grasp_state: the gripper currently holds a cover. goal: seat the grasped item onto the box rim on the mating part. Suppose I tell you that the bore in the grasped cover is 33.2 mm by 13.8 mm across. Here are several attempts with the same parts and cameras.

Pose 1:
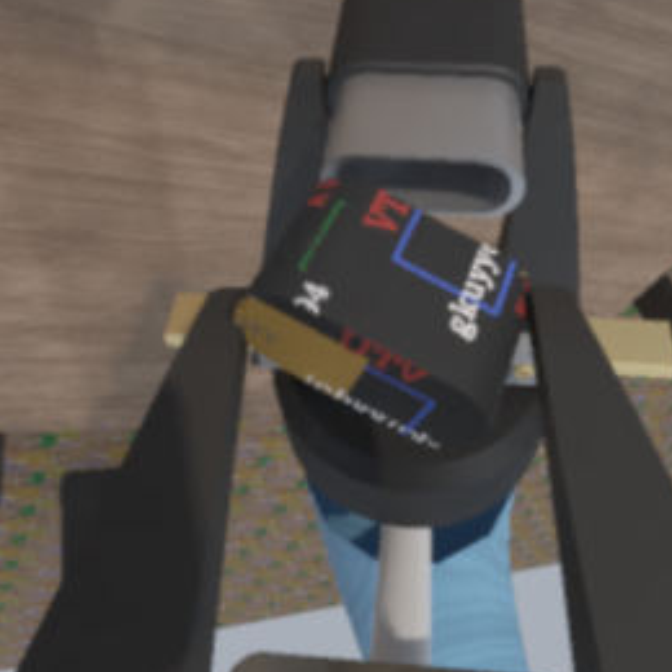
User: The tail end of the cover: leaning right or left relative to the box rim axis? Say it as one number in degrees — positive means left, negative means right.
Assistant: 17

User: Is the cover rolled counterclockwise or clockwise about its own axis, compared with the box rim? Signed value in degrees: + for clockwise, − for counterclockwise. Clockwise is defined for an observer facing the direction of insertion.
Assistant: 19

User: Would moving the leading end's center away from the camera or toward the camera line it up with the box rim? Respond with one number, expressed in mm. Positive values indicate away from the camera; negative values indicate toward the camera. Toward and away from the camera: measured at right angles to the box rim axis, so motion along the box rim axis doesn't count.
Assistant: -3.0

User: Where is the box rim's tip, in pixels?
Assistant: (421, 187)

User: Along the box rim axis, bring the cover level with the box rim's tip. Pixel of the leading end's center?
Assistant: (420, 199)

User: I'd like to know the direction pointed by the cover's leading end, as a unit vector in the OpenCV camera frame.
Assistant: [0.38, -0.69, 0.62]

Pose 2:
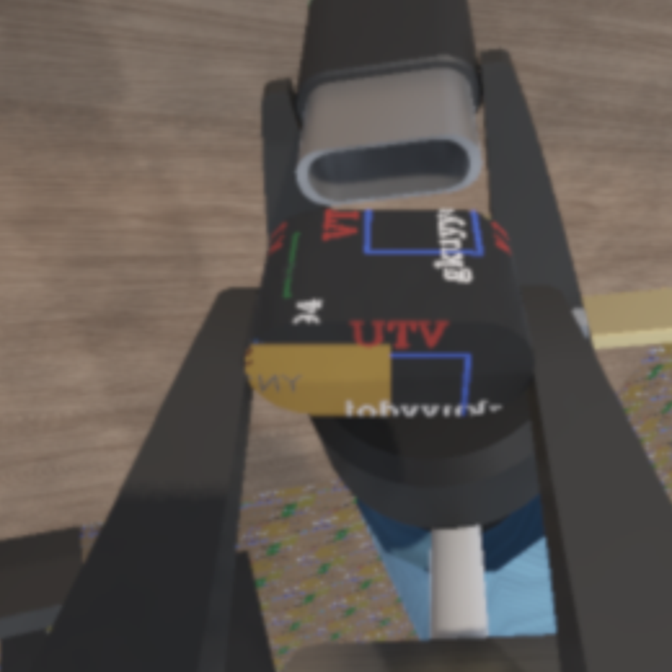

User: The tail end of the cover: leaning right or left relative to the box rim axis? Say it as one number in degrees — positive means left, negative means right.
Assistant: 0

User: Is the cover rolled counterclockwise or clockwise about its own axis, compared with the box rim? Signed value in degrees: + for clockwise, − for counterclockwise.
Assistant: 8

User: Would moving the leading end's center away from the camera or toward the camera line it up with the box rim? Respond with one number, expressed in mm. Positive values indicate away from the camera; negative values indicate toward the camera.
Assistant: 0.0

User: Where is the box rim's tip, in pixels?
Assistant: (388, 171)

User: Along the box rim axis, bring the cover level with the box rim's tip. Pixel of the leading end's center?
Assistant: (388, 171)

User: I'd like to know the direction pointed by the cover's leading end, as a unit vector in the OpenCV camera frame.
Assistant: [0.02, -0.62, 0.79]

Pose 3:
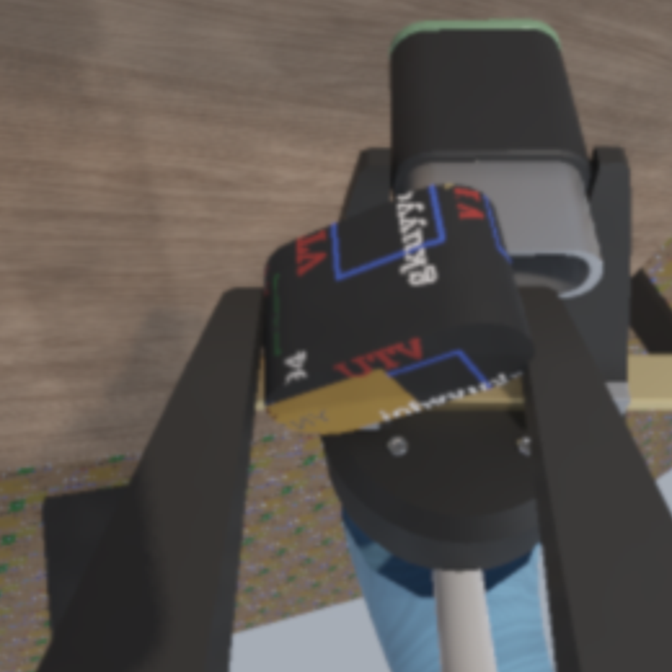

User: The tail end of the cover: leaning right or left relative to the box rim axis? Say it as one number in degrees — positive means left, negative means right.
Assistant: -6

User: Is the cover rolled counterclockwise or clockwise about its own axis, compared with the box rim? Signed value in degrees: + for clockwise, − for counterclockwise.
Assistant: -25

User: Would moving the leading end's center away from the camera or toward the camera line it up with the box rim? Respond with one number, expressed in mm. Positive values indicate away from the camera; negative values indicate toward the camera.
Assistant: 12.2

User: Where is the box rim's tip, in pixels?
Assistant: (502, 275)

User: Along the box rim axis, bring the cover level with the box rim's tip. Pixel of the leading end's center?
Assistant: (378, 237)

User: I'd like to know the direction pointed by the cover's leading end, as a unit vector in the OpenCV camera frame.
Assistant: [-0.09, -0.77, 0.64]

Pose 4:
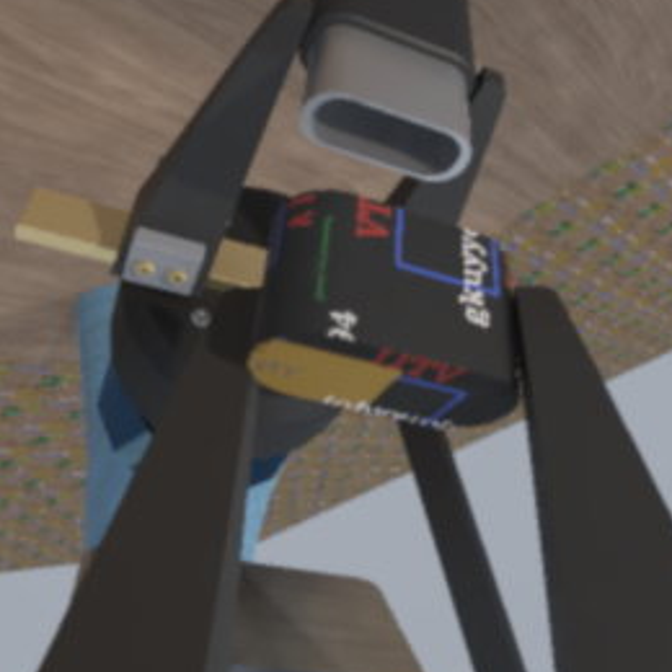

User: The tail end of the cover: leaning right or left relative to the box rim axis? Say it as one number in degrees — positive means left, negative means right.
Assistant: 1

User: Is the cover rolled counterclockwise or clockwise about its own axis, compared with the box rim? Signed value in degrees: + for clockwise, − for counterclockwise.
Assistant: 0

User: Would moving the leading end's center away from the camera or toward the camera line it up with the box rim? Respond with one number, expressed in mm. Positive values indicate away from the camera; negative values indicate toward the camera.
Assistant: 2.9

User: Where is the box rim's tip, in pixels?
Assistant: (386, 139)

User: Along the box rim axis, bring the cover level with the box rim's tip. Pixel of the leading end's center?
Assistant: (394, 127)

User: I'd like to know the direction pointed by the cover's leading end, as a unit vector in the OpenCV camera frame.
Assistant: [0.05, -0.79, 0.62]

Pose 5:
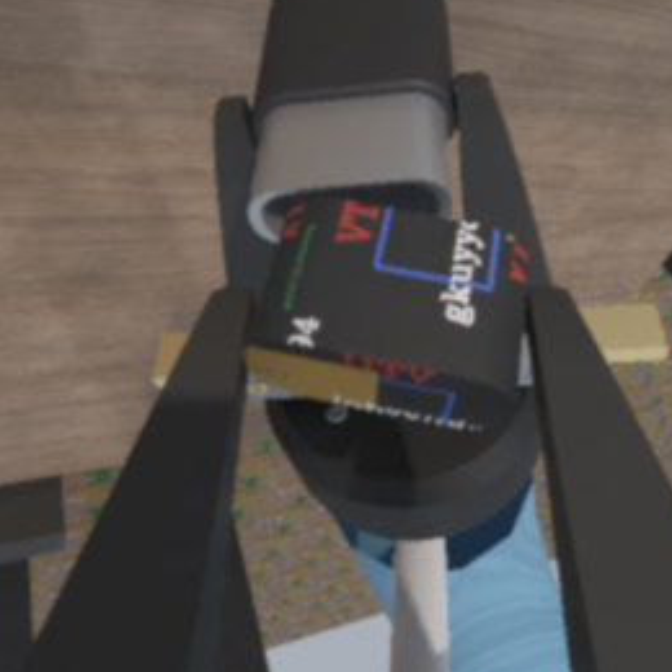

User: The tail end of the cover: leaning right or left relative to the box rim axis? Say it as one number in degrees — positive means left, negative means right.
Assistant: 11

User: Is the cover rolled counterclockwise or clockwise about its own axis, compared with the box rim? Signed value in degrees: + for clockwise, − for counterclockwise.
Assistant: 10

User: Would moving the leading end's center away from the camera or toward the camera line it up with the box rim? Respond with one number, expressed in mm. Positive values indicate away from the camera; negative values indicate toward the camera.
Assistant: 0.1

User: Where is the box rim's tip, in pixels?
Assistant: (350, 213)

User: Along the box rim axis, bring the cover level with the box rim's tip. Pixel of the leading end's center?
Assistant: (404, 213)

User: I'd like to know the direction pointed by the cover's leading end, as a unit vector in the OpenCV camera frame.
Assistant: [0.20, -0.81, 0.55]
